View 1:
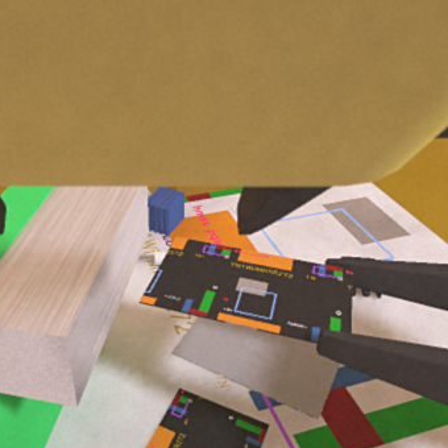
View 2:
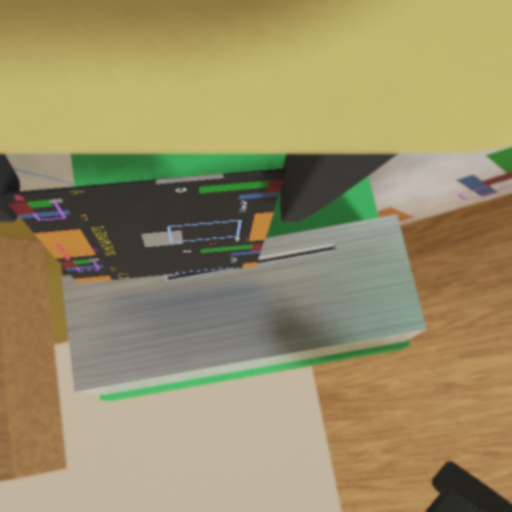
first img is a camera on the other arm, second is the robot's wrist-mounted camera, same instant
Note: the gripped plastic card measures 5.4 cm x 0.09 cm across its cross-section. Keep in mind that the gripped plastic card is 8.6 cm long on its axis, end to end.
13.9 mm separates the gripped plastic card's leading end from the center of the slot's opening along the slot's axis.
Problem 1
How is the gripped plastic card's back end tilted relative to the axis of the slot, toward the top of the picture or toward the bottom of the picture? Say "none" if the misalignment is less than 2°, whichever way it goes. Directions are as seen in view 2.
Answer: none
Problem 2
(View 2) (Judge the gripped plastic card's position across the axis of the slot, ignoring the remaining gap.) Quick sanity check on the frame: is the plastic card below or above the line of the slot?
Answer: Below
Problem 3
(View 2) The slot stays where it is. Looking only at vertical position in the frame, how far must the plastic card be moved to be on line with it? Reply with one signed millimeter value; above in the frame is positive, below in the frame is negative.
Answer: +6 mm
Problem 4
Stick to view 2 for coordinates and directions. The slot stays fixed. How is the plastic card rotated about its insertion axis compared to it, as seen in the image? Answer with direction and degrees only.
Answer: clockwise 4 degrees
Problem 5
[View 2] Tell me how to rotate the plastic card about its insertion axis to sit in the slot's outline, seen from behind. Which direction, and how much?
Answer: Counterclockwise, 4 degrees
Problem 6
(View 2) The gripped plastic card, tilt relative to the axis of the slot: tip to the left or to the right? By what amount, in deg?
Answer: left, 6°
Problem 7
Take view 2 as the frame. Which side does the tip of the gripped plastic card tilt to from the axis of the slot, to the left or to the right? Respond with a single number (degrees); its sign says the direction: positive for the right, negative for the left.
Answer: -6
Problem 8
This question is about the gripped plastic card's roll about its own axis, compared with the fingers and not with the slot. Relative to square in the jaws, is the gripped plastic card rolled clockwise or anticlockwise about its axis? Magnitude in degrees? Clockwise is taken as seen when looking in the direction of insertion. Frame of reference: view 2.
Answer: anticlockwise, 5°
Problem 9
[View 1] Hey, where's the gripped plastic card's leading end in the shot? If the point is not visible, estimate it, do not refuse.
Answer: (159, 266)
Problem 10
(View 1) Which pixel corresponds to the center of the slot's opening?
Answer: (114, 302)
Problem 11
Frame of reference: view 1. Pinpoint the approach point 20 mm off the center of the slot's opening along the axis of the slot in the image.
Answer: (160, 308)
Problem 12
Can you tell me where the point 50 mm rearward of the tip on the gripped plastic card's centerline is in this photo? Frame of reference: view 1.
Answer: (266, 288)
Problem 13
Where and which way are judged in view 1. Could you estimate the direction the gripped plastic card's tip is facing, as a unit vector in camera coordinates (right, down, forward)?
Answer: [-0.95, -0.17, 0.27]
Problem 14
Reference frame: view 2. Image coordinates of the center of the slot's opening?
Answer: (250, 262)
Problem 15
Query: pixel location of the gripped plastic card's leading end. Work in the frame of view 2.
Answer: (167, 273)
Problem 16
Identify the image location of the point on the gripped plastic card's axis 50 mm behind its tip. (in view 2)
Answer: (156, 231)
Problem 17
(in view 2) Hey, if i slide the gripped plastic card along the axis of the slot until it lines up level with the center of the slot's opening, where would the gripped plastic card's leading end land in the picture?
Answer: (173, 281)
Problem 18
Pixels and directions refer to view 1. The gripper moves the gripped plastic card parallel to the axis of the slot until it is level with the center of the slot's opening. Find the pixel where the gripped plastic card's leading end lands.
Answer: (130, 262)
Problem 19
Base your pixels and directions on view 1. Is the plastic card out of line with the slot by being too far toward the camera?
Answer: No
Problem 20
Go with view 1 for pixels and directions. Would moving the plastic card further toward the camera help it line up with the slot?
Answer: Yes
